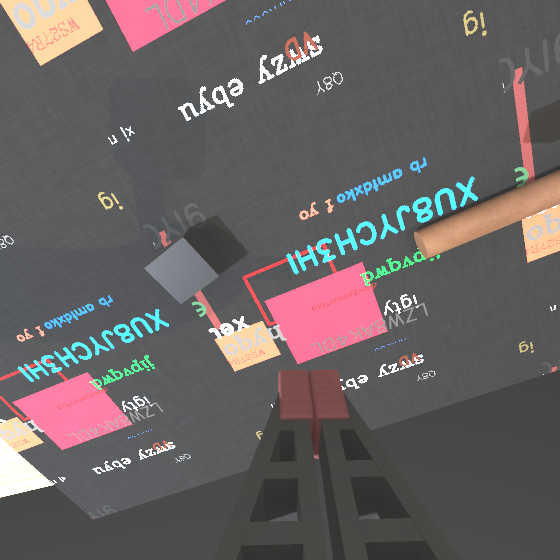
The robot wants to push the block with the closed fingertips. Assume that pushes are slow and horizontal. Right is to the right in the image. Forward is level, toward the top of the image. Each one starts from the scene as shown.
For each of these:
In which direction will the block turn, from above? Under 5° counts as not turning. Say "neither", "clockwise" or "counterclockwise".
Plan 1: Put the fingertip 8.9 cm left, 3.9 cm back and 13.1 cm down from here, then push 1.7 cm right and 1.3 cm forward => neither
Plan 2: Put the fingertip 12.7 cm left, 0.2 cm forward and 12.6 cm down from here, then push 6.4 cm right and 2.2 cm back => counterclockwise
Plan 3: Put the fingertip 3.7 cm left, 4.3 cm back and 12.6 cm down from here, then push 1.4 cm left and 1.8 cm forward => counterclockwise
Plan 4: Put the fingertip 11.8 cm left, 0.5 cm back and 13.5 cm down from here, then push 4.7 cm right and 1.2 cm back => counterclockwise
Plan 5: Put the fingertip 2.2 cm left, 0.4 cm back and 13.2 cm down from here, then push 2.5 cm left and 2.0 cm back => clockwise
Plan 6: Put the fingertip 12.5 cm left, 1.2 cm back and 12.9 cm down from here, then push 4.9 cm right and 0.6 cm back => neither
